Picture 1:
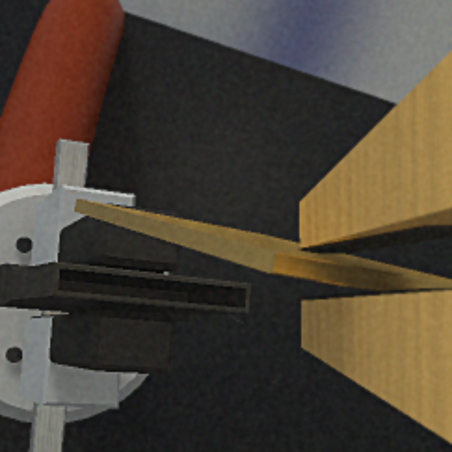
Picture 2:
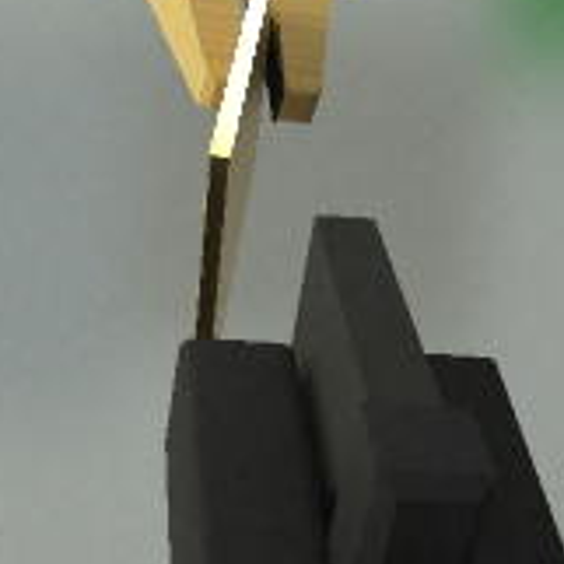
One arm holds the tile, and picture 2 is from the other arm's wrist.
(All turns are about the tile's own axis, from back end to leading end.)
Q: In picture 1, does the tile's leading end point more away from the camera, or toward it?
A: Away

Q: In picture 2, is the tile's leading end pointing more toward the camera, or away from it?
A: Toward

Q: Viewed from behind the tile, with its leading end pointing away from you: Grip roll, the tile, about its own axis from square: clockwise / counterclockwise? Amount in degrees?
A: 8.3 degrees clockwise
